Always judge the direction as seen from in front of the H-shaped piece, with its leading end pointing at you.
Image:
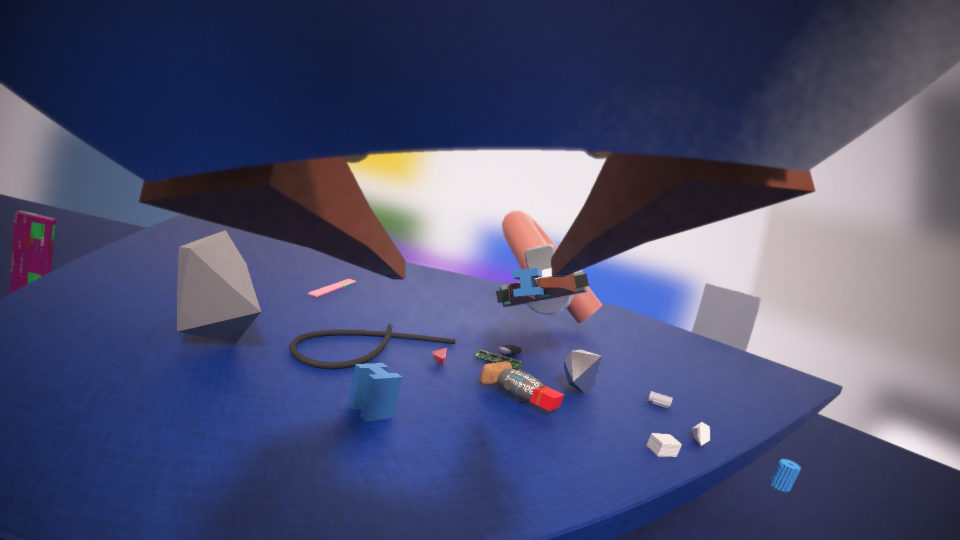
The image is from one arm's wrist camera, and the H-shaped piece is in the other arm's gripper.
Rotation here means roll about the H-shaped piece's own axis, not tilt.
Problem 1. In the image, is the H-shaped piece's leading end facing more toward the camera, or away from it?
Toward
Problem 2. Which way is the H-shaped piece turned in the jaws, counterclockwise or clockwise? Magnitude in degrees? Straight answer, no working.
6 degrees clockwise
